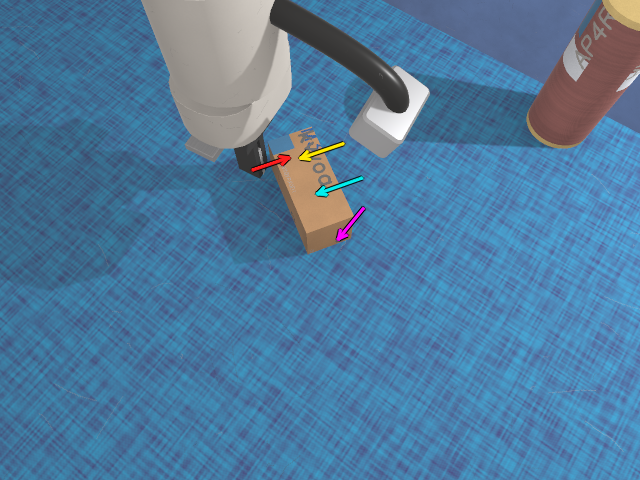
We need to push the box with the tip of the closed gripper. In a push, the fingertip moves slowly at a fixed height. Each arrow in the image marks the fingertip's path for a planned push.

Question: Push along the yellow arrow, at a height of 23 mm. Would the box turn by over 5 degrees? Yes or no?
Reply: Yes
